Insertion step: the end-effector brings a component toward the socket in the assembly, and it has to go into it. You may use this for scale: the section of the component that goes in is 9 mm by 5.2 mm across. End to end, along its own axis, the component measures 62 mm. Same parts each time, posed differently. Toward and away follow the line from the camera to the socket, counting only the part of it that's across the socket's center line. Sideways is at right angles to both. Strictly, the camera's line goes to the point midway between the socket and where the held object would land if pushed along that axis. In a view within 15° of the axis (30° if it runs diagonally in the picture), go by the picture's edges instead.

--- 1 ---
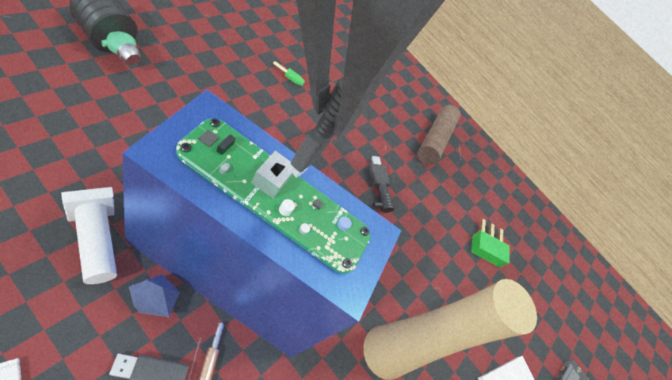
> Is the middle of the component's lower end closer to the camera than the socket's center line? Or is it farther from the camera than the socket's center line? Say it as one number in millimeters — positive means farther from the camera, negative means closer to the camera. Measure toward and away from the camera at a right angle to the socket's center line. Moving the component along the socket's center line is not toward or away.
-0.5

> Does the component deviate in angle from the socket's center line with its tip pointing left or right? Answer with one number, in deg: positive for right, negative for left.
-1

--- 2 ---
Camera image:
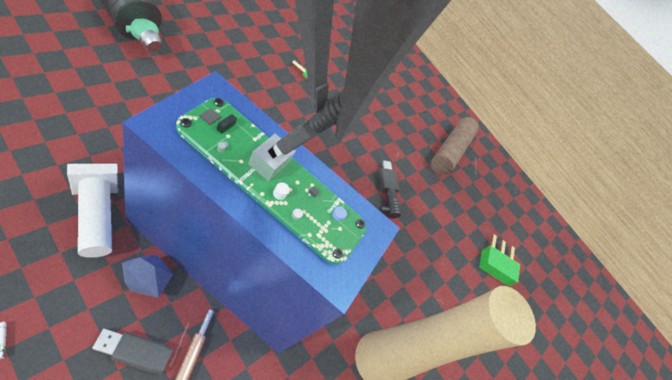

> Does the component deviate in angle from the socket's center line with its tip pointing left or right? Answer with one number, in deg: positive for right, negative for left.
-18

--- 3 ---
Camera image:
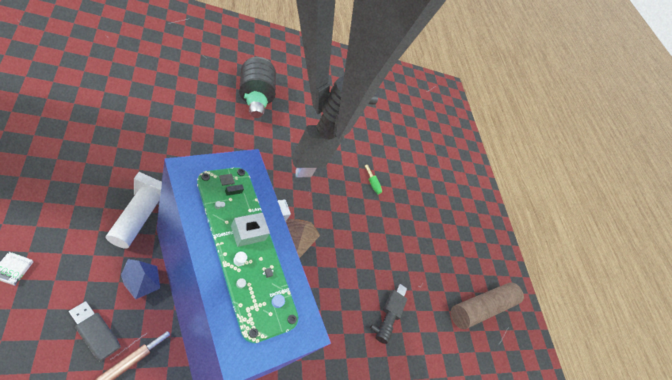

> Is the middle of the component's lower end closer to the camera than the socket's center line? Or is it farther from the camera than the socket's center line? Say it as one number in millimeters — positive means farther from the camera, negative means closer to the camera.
9.0

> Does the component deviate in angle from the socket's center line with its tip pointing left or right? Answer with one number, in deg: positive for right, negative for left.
2

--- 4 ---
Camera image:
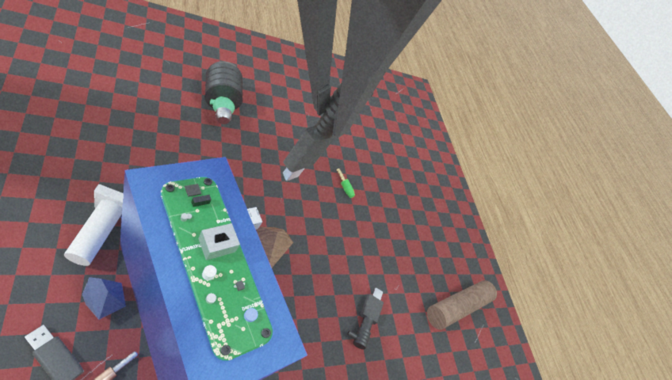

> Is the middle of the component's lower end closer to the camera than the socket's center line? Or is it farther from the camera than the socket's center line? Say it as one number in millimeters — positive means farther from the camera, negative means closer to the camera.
15.6

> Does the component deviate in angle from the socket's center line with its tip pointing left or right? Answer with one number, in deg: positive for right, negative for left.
-4

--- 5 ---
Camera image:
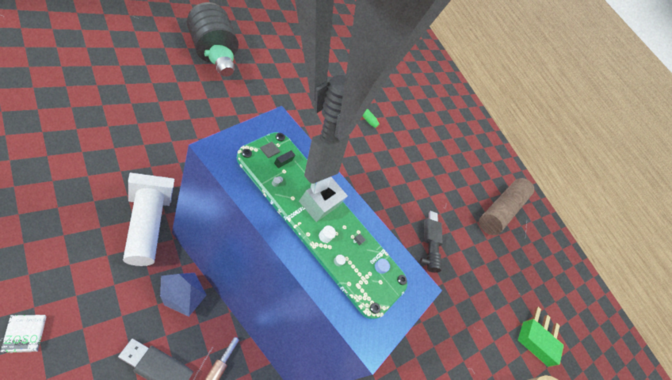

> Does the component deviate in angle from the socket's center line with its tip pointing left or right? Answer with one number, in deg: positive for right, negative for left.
15

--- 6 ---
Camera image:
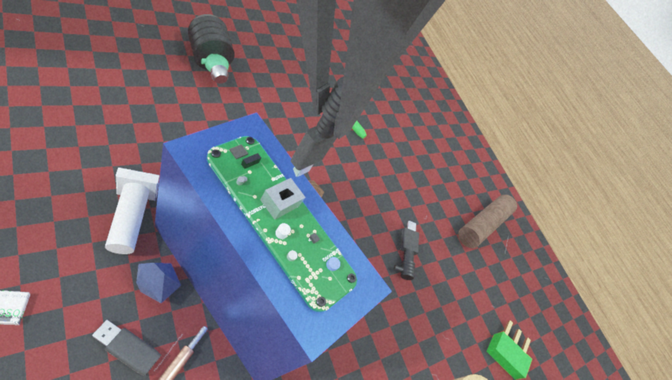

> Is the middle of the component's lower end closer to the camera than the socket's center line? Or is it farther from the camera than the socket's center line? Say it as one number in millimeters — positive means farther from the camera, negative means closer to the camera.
0.0

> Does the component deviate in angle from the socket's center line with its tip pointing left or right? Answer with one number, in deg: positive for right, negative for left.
0

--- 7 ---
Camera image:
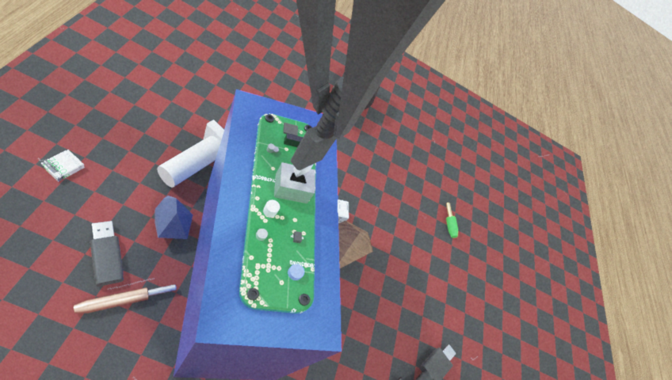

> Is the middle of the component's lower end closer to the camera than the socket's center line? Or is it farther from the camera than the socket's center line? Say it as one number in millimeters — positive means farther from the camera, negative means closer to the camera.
3.0

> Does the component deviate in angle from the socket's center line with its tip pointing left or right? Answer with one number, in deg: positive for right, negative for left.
0
